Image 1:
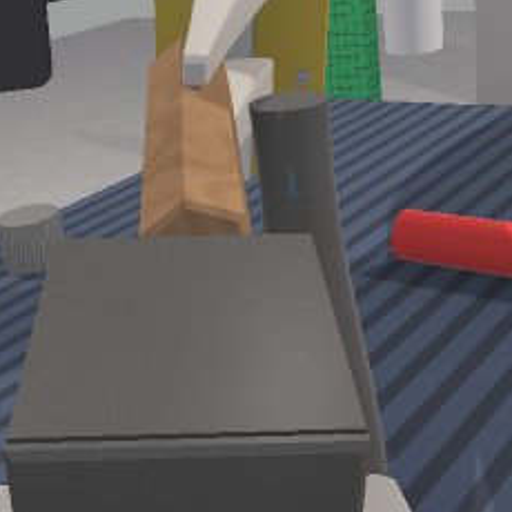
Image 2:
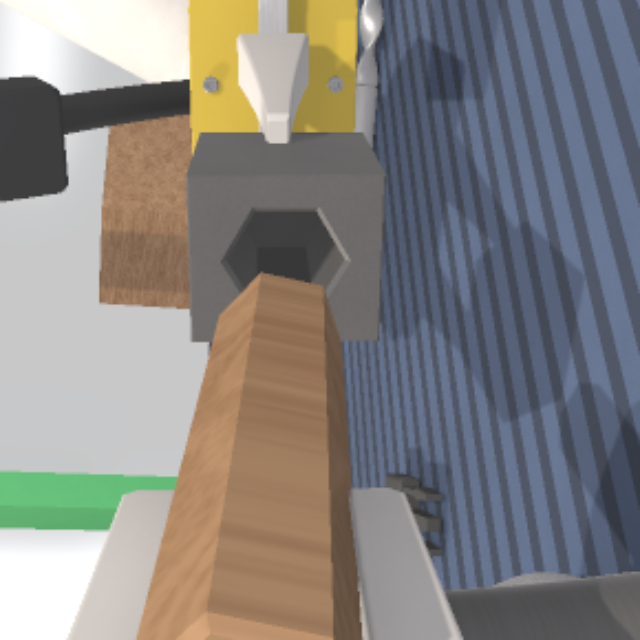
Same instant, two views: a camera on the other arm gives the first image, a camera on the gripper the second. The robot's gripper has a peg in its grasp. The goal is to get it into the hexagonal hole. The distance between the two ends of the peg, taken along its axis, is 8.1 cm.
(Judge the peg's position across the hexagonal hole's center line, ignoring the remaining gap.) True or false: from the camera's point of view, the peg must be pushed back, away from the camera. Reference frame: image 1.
True
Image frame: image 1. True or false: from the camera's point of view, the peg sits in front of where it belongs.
True
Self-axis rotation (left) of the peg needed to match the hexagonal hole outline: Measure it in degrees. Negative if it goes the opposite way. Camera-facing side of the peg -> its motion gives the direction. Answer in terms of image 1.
-12.3
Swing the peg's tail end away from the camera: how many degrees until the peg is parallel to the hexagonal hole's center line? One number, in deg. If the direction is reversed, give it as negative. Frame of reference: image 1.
3.1
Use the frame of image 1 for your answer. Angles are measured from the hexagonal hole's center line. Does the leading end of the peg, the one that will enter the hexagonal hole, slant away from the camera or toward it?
away
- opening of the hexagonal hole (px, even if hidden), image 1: [185, 350]
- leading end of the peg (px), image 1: [198, 254]
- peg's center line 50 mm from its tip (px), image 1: [192, 129]
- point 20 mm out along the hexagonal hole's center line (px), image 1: [184, 278]
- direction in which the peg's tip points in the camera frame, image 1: [0.04, 0.53, -0.85]
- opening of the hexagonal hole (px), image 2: [285, 261]
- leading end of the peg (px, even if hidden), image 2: [280, 326]
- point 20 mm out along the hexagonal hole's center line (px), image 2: [288, 299]
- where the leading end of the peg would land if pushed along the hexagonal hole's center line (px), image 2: [278, 274]
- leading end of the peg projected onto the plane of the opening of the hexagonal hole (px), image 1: [203, 341]
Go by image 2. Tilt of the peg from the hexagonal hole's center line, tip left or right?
right
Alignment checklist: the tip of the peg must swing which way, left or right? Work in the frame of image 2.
left
